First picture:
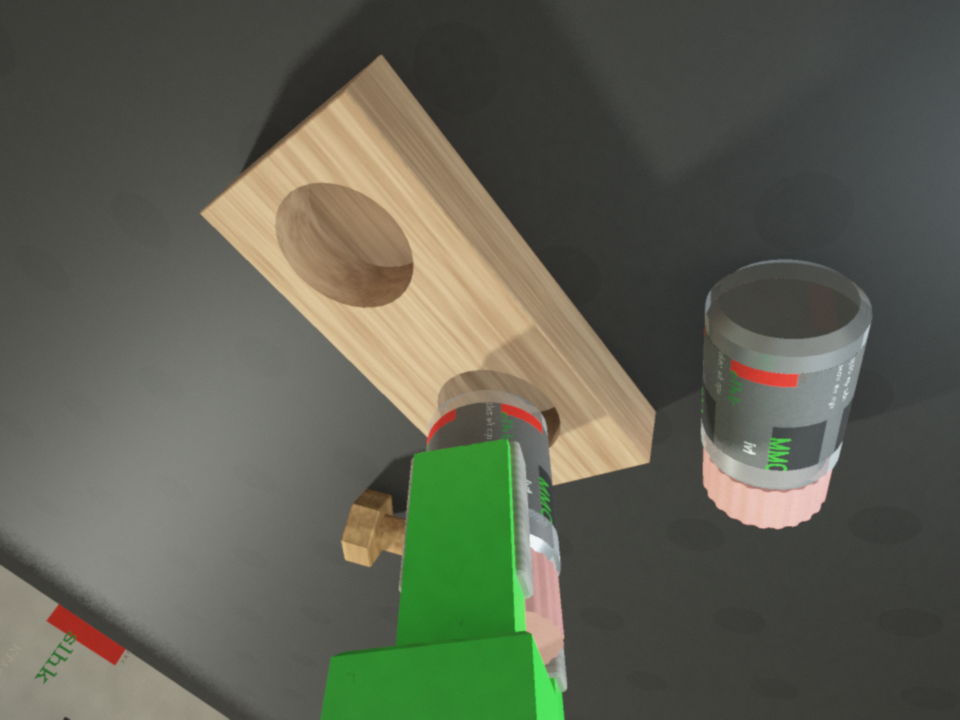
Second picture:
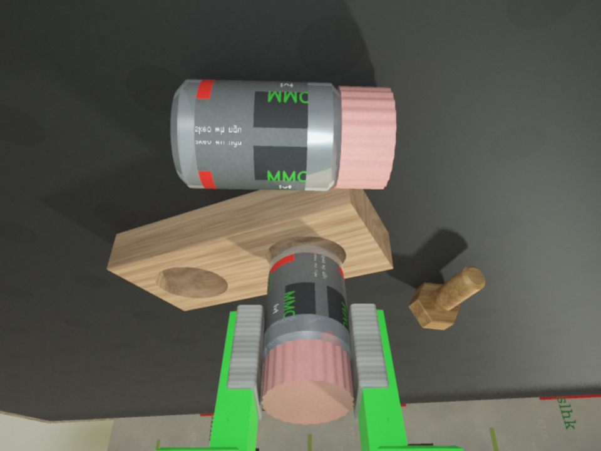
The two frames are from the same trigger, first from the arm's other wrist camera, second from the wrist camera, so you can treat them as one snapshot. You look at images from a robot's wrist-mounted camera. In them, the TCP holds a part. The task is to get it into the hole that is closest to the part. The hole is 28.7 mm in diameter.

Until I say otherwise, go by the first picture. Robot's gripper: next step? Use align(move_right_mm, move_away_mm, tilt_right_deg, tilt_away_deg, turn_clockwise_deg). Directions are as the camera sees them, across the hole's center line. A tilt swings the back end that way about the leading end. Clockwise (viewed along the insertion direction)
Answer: align(1.5, -0.7, -14, 7, 0)
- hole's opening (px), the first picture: (497, 416)
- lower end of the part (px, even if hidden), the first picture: (487, 426)
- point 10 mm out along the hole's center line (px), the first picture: (486, 450)
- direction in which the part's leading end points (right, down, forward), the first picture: [0.00, -0.66, 0.76]
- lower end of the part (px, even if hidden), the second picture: (305, 267)
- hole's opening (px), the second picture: (305, 257)
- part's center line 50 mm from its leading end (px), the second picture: (307, 403)
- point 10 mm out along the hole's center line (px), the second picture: (306, 282)
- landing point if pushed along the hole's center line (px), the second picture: (305, 259)
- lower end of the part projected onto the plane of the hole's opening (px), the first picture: (491, 415)
